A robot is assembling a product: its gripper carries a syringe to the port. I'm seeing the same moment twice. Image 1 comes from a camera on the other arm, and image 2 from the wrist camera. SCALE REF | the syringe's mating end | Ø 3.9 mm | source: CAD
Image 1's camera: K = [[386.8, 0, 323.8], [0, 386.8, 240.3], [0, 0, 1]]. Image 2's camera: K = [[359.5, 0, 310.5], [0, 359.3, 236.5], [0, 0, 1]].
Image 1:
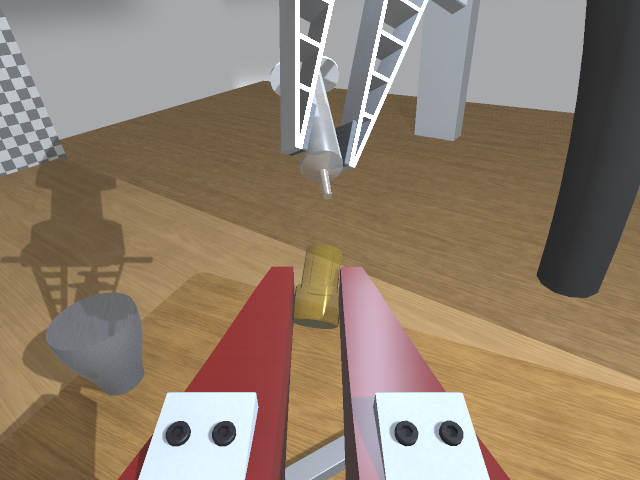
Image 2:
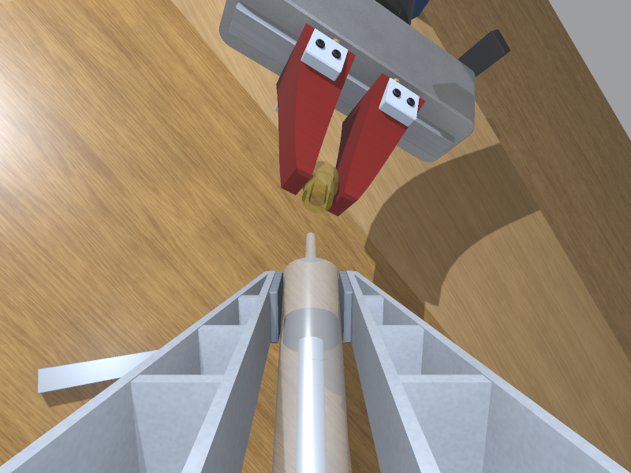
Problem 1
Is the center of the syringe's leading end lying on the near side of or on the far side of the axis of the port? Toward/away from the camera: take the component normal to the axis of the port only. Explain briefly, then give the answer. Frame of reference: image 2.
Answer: Image 2: tip at [311, 235], port at [317, 199]
Image 1: tip at [327, 196], port at [324, 251]
Let g be the gap along the axis, d the offset away from image 2's camera, and s the offset to the right in image 2
s ≈ 0.4 mm
In image 2 it looks 12.0 mm out along the axis: 0.41 g + 0.91 d = 12.0
In image 1 it looks 19.5 mm out along the axis: 0.93 g - 0.34 d + 0.11 s = 19.5
Solving: g = 22.1 mm, d = 3.2 mm
=> far side

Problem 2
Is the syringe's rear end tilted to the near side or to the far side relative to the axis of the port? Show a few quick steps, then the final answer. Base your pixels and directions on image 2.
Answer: If it were straight, the syringe would be seen about 30° from end-on
It's seen about 49° from end-on
Its rear end leans 49 - 30 = 19° to the far side, so its tip points to the near side
=> far side

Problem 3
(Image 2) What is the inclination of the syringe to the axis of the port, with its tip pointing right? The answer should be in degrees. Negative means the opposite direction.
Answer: -9

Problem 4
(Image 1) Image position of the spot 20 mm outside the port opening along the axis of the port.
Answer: [331, 197]

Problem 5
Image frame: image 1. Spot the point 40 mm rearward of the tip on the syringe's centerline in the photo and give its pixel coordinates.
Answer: [314, 126]

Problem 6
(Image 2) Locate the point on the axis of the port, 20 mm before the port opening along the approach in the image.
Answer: [312, 223]

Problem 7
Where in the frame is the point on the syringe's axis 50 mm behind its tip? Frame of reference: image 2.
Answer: [311, 395]

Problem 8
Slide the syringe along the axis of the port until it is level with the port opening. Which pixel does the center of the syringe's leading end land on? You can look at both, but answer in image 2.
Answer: [316, 207]

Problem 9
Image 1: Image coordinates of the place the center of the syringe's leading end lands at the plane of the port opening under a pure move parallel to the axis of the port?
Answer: [319, 253]

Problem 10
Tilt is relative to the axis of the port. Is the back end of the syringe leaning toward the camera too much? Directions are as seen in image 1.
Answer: No

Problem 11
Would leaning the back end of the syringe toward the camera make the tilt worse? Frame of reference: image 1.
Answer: No
